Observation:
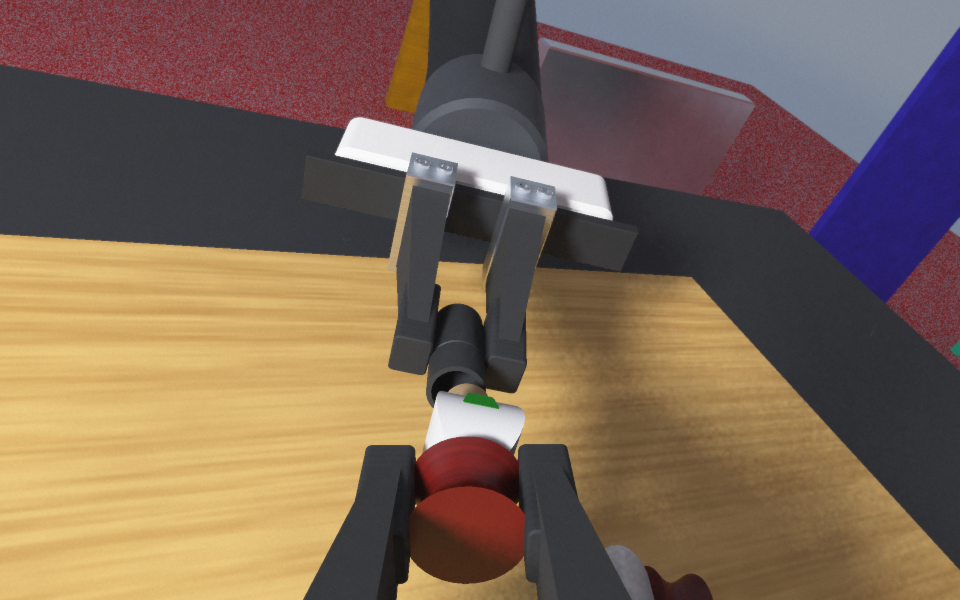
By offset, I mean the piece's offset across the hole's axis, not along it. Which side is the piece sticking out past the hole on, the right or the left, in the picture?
right
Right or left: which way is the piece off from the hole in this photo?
It's off to the right.
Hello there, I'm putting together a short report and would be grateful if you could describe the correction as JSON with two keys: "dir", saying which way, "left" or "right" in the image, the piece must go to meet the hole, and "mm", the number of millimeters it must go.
{"dir": "left", "mm": 2.9}
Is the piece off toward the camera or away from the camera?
away from the camera
